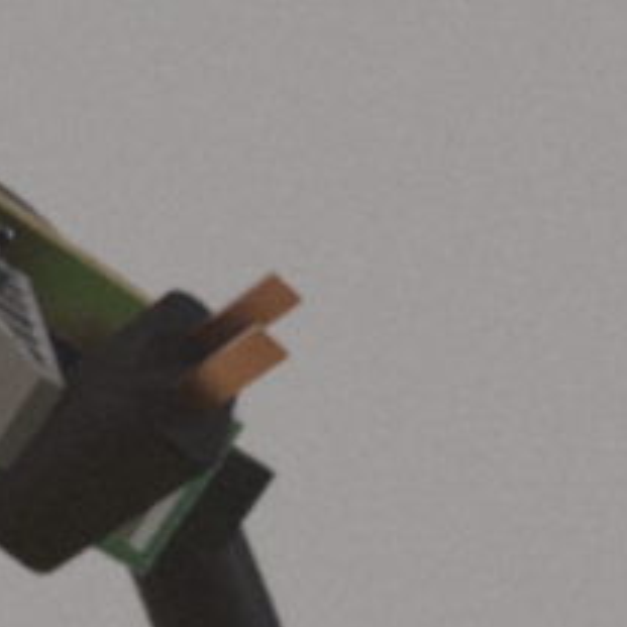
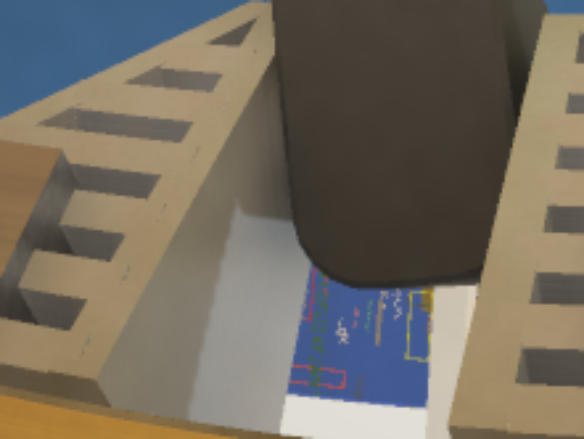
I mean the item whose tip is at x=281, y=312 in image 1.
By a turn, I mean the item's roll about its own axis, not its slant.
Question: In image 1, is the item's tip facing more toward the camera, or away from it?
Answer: Toward
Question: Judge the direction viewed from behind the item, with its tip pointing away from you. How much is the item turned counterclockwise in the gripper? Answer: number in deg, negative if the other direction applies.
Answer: +10
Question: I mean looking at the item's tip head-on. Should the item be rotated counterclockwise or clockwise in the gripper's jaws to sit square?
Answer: Counterclockwise
